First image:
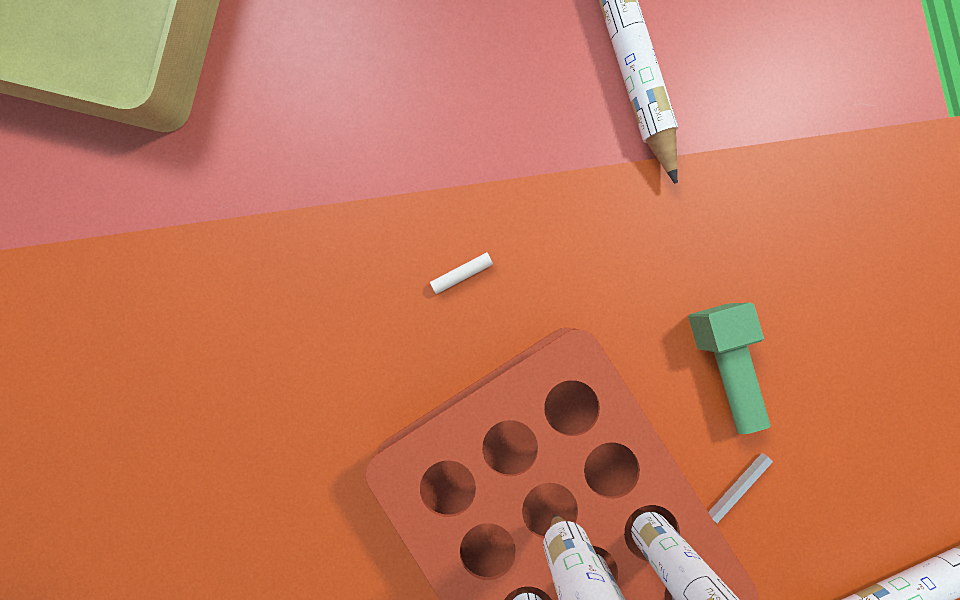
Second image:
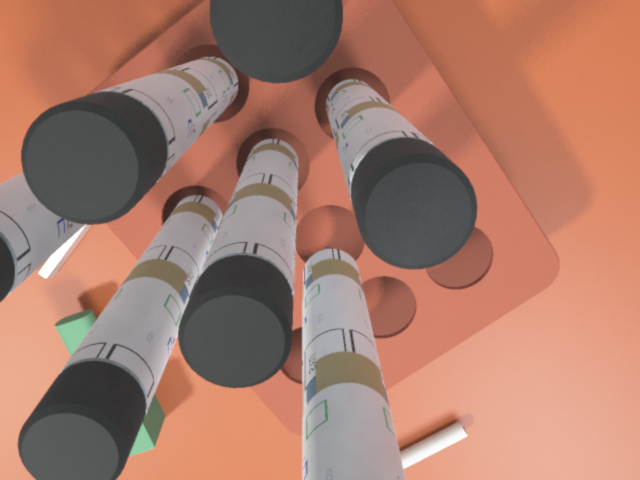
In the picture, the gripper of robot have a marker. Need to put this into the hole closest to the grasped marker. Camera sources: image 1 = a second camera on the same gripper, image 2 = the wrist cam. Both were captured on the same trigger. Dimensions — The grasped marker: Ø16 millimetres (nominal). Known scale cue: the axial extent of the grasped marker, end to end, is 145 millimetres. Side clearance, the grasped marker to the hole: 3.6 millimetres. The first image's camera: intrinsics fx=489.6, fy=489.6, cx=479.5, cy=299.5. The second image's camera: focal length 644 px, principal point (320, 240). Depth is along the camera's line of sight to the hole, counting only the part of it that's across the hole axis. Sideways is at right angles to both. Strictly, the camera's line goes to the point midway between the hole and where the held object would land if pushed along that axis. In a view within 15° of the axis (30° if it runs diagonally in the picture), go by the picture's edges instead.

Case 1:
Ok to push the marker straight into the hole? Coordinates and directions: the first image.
Yes. It's lined up and straight, so guide it straight in.
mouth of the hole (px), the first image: (550, 510)
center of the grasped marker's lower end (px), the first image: (555, 516)
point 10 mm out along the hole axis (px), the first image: (554, 521)
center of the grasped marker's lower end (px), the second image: (327, 248)
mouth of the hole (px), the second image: (329, 239)
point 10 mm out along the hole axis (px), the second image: (331, 249)
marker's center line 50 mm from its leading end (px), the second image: (335, 315)
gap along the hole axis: 6.9 mm
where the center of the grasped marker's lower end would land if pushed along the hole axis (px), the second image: (327, 241)
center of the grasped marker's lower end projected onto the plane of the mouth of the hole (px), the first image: (552, 509)
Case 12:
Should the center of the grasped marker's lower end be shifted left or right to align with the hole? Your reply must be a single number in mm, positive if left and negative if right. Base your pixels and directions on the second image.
-0.9
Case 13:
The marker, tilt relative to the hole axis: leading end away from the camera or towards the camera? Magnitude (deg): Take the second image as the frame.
0 degrees
